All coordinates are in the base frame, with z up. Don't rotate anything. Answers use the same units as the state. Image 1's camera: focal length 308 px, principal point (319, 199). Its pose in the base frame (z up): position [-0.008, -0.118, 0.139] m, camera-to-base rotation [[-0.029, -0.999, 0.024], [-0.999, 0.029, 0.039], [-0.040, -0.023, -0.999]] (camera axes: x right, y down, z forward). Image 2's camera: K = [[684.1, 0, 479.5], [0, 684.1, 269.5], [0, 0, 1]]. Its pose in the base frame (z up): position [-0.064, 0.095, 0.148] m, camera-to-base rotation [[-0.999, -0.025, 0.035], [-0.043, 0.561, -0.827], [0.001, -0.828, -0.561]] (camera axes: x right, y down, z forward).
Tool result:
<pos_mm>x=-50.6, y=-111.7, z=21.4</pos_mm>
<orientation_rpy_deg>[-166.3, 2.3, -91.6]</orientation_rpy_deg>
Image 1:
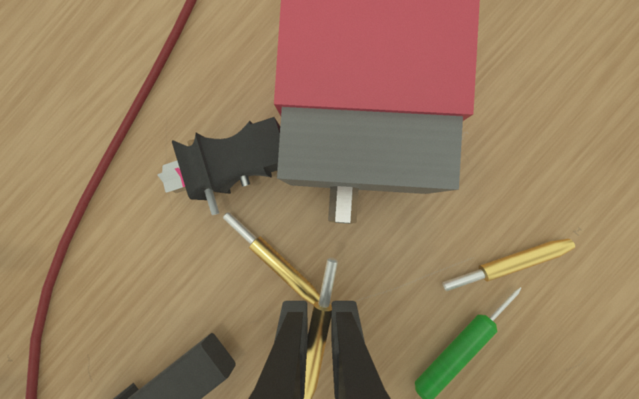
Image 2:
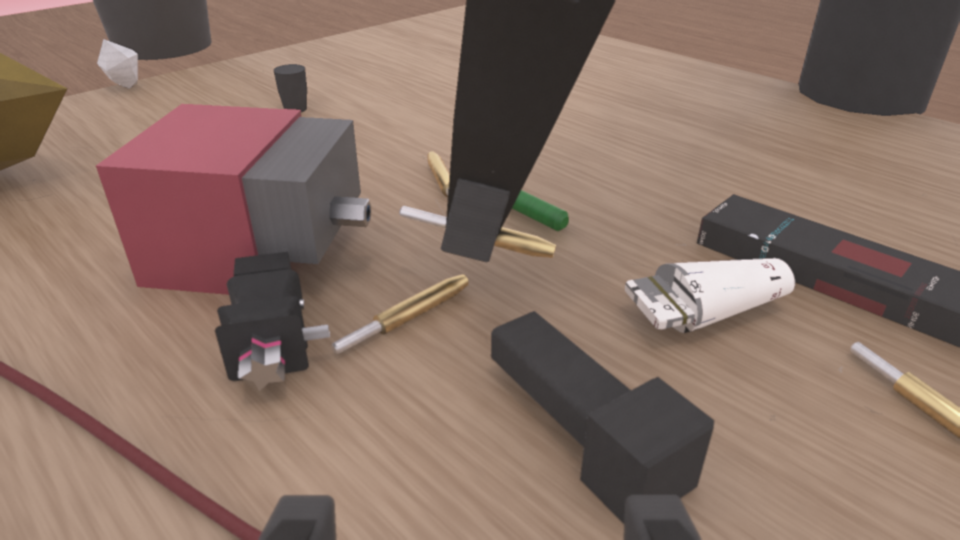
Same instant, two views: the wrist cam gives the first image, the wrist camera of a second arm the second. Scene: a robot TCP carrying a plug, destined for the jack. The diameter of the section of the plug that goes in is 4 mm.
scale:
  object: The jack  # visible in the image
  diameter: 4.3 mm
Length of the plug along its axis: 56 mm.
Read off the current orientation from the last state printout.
[-166.3, 2.3, -91.6]
